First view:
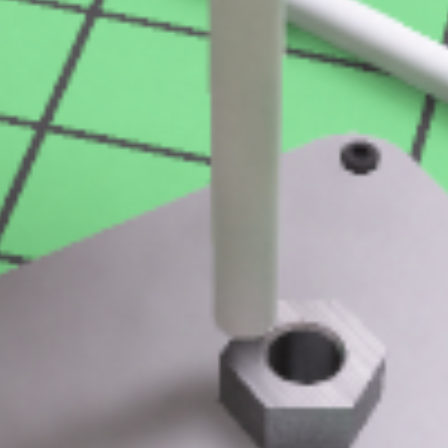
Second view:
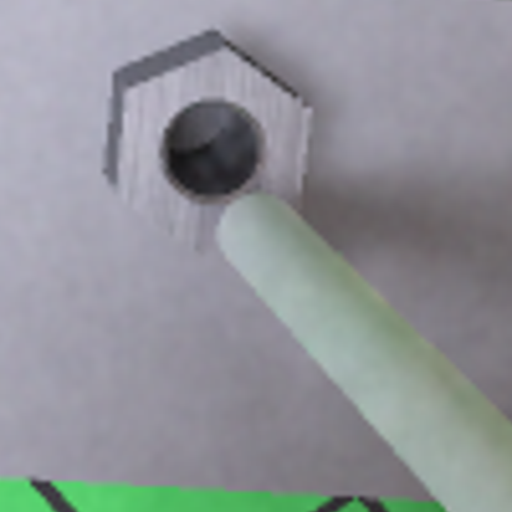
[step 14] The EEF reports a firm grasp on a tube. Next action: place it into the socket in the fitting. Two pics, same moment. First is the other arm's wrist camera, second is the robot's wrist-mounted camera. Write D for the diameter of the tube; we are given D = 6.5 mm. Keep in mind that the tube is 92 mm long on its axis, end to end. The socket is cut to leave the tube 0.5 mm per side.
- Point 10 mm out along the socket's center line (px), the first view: (309, 283)
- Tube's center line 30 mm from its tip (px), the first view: (246, 93)
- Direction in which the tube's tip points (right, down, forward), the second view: [-0.38, -0.37, 0.85]
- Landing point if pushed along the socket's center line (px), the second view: (251, 222)
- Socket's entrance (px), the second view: (214, 153)
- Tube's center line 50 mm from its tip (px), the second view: (450, 435)
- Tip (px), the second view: (258, 232)
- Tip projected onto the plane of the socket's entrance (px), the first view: (244, 333)
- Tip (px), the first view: (245, 314)
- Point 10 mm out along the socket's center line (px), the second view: (236, 185)
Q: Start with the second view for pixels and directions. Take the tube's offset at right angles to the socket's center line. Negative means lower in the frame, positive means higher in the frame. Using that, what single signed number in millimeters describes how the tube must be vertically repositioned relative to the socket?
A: +6 mm
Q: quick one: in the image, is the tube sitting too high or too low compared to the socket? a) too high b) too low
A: b
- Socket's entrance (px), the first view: (304, 352)
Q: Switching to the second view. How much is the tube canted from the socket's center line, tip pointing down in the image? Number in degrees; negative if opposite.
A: 1
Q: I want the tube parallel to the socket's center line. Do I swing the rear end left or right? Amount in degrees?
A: Left, 3 degrees
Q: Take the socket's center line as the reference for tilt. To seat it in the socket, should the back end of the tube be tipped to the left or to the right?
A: left
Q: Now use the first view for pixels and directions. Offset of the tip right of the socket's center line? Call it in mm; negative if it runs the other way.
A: -6
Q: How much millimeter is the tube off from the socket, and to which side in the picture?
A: 6 mm to the left
